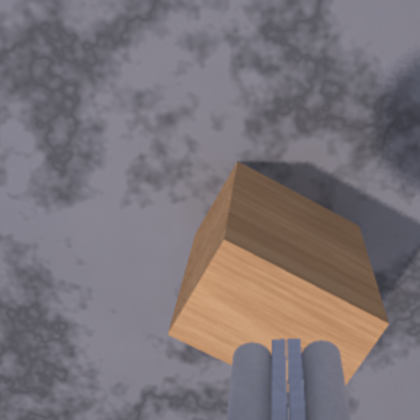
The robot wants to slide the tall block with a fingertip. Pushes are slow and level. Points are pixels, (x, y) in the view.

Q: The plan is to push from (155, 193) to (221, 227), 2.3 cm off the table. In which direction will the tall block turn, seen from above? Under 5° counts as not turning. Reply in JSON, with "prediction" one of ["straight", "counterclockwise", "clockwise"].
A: {"prediction": "straight"}

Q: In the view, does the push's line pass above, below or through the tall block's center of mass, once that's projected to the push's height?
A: Through it
